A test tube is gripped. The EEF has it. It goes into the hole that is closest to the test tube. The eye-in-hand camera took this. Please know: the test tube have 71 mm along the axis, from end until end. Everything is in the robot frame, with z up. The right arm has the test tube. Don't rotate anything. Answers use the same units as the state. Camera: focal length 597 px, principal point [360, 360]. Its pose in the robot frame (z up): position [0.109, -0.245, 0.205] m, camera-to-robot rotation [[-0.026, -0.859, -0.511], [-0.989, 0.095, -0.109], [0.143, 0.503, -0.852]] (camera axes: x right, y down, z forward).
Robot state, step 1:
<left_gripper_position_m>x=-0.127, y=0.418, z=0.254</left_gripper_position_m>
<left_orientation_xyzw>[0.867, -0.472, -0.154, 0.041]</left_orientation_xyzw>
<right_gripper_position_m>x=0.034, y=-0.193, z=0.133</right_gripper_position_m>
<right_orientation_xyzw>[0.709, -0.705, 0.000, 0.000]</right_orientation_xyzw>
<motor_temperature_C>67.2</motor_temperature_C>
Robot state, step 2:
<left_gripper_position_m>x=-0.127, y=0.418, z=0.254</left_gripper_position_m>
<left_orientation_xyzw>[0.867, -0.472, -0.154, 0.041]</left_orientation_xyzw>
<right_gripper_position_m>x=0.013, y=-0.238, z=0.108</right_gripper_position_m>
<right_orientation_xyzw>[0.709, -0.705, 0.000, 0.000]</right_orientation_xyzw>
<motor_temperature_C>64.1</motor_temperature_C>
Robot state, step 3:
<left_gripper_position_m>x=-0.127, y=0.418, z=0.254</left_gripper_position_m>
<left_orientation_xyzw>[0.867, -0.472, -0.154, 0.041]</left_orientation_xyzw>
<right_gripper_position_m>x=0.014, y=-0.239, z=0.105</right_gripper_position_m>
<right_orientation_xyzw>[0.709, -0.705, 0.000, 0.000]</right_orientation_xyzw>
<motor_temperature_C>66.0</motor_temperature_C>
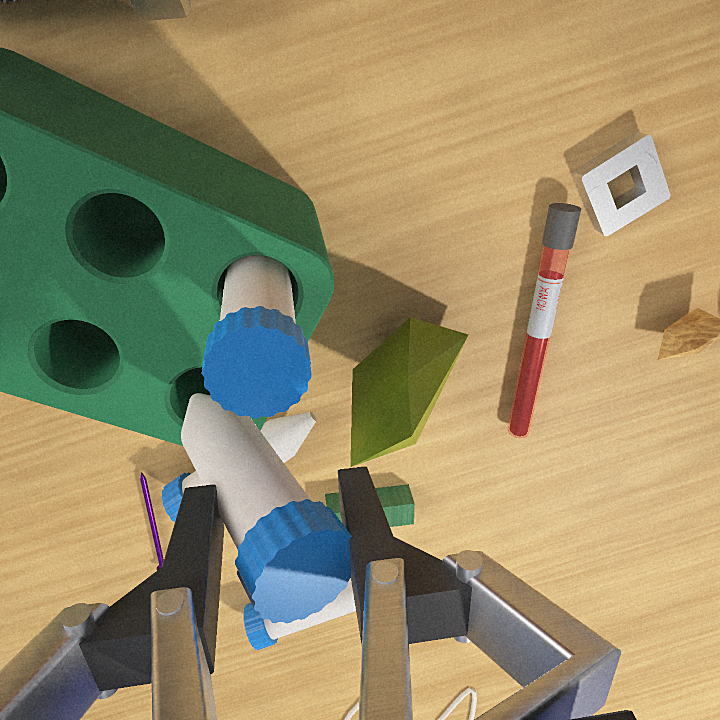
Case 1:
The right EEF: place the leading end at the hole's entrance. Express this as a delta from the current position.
x=-0.003, y=-0.002, z=-0.003
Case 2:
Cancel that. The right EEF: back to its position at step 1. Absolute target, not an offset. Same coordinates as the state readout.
x=0.034, y=-0.193, z=0.133
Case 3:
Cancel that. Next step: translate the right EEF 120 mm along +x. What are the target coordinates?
x=0.134, y=-0.239, z=0.105
